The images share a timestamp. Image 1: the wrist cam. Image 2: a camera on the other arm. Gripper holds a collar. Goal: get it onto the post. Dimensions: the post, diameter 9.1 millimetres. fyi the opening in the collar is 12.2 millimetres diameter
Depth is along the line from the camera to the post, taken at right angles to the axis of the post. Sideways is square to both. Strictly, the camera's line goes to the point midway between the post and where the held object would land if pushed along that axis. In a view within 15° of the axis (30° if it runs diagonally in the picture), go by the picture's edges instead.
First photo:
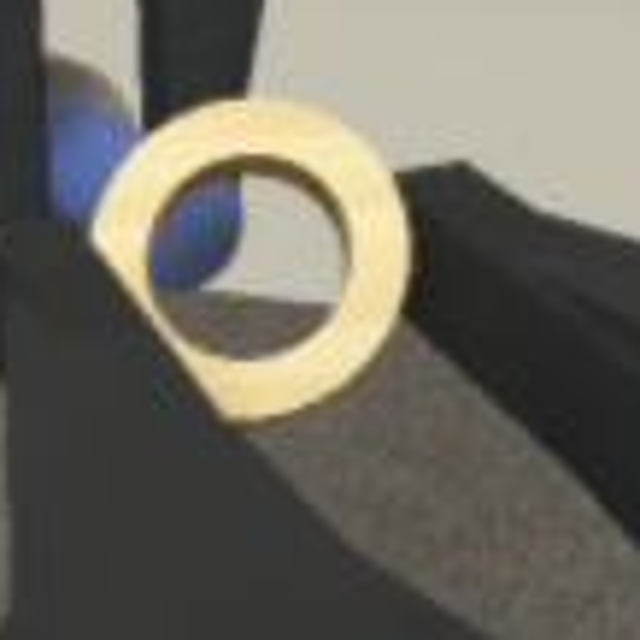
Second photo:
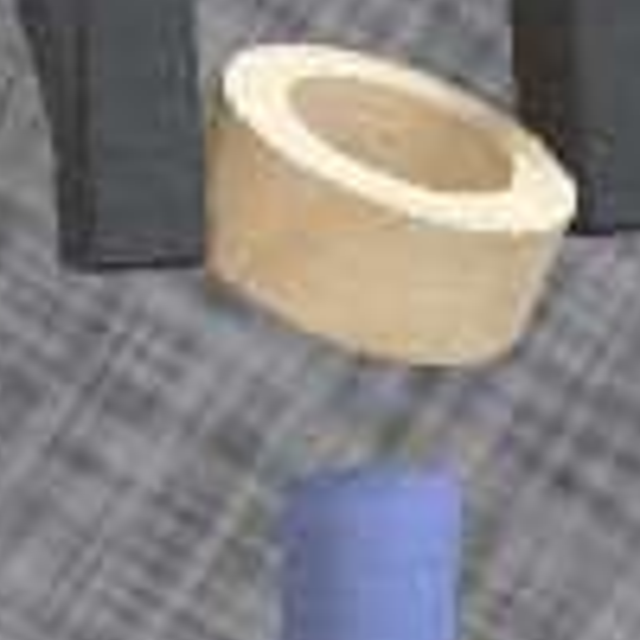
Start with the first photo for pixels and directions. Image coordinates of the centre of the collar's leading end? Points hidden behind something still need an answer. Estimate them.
(245, 273)

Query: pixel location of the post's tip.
(179, 226)

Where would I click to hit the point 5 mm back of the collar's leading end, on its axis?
(247, 262)

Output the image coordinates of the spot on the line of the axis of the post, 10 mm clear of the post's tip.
(222, 252)

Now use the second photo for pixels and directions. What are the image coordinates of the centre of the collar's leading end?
(350, 264)

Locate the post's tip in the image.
(372, 491)

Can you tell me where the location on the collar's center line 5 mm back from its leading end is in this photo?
(385, 177)

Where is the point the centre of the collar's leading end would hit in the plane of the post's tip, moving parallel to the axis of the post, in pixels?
(346, 486)

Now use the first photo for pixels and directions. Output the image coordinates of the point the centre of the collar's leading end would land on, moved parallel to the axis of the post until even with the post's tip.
(193, 241)

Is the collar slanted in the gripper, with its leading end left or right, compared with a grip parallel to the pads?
right

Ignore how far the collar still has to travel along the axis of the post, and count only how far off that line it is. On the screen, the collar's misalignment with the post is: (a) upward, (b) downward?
(b) downward

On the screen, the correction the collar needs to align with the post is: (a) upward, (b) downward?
(a) upward

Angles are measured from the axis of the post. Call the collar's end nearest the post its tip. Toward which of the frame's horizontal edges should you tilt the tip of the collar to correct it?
Toward the top edge

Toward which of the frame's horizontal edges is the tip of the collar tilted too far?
Toward the bottom edge

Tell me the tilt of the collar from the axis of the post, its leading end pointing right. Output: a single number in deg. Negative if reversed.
15.5

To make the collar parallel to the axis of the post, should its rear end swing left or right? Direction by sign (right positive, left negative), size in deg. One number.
15.5

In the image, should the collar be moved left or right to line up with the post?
Left

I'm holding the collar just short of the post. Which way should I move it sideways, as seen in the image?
Left.

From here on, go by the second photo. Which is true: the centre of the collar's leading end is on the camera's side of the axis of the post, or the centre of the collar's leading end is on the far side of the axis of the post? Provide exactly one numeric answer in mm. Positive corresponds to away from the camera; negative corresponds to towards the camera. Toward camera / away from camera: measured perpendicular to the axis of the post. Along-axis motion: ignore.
0.8

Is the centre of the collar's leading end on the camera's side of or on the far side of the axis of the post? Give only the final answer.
far side
